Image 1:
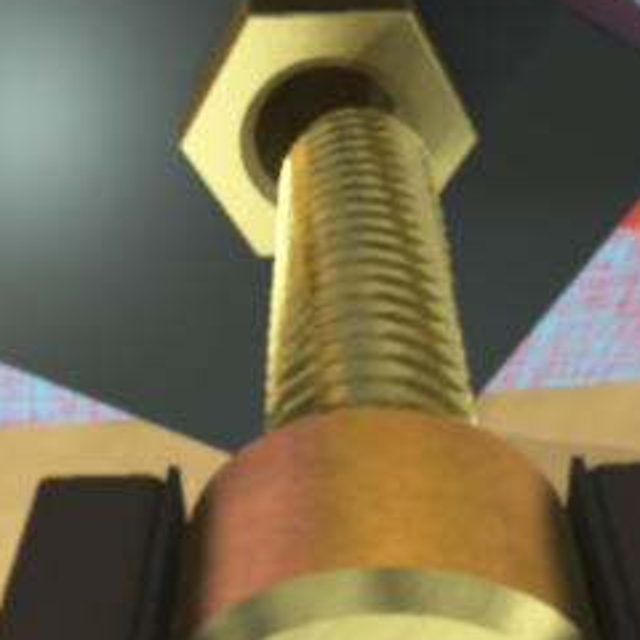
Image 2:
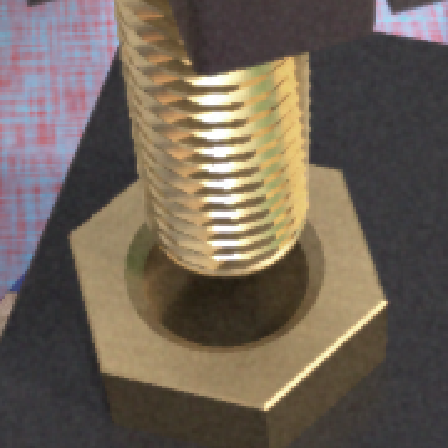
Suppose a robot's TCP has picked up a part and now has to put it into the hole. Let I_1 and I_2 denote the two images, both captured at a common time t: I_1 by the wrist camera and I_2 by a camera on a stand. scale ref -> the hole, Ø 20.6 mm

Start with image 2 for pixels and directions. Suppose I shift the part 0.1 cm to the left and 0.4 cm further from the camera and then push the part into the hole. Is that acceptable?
Not yet. That move goes the wrong way. Tilt the part's back end 3 deg further from the camera, pivoting on its tip. Shift the part 0.1 cm to the left and 0.4 cm nearer to the camera. Then slide it straight in.
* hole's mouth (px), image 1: [328, 143]
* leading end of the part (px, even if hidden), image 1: [357, 175]
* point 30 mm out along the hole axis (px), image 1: [340, 255]
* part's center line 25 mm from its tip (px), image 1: [362, 276]
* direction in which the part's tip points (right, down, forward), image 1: [0.03, -0.59, 0.81]
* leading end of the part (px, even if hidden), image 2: [226, 210]
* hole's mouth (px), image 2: [224, 266]
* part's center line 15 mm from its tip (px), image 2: [221, 140]
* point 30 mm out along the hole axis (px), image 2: [207, 118]
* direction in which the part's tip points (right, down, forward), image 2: [0.08, 0.49, 0.87]
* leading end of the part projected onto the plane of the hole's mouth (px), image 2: [230, 240]
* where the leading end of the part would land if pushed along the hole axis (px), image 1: [354, 153]
